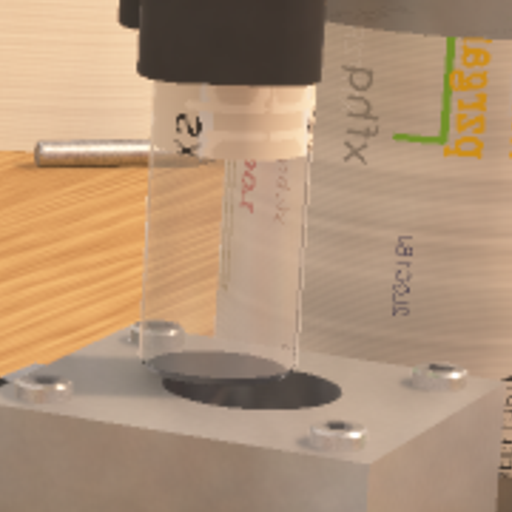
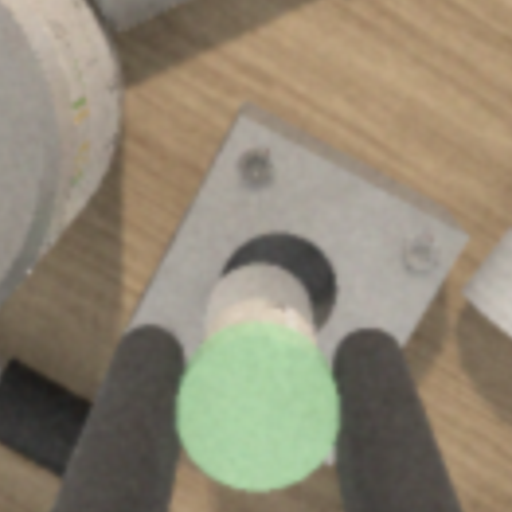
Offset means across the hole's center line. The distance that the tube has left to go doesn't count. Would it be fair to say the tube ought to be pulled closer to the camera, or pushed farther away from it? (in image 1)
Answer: pulled
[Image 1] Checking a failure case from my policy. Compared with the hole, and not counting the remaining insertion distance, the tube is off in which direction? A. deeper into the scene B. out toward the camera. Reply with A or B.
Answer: A
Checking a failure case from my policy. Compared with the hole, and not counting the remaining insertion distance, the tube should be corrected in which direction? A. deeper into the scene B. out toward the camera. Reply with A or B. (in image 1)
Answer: B
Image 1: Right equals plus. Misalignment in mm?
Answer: -3.7 mm
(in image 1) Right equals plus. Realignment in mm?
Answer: 3.7 mm
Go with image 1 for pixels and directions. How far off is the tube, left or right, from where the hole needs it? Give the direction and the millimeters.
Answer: 3.7 mm left
